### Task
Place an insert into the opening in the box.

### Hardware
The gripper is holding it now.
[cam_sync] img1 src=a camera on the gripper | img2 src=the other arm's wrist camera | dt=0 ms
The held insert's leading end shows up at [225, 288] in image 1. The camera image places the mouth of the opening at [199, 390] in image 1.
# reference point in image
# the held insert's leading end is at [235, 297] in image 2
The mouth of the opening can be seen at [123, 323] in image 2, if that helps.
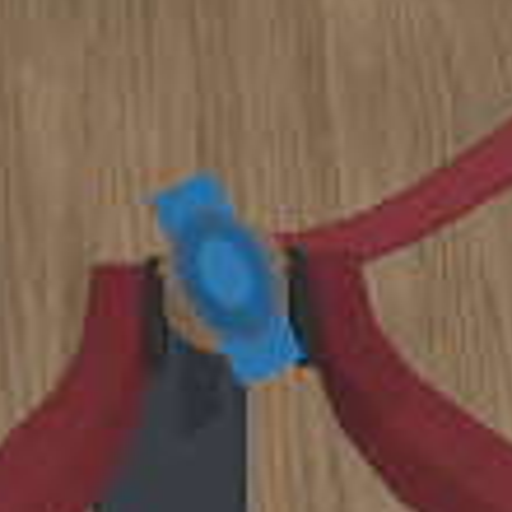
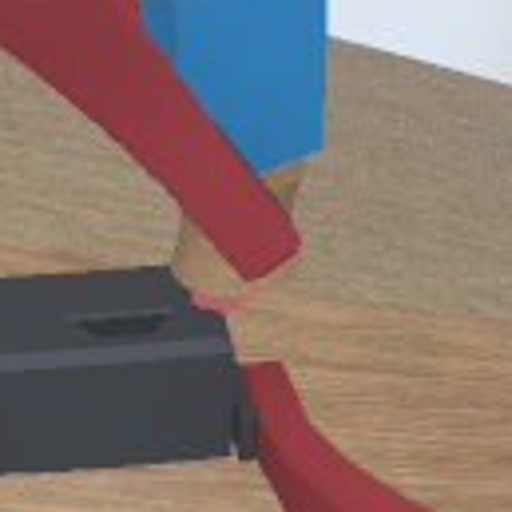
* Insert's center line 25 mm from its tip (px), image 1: [225, 283]
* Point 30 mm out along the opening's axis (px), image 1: [193, 406]
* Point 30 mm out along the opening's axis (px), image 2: [113, 126]
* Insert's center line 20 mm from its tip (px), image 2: [237, 163]
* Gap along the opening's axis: 5 mm
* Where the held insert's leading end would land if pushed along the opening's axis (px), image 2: [234, 330]
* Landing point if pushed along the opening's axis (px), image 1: [225, 289]
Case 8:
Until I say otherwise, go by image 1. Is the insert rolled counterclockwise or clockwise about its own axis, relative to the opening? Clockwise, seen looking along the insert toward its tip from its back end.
Counterclockwise
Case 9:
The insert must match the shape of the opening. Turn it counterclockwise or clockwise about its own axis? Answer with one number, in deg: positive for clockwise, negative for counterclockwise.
+26
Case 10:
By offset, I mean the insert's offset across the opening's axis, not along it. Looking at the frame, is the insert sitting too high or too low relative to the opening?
Too high
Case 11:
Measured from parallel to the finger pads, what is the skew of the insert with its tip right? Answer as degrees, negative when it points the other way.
0
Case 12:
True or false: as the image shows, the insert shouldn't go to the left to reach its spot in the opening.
False
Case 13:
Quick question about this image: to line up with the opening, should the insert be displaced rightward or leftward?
It should be displaced leftward.
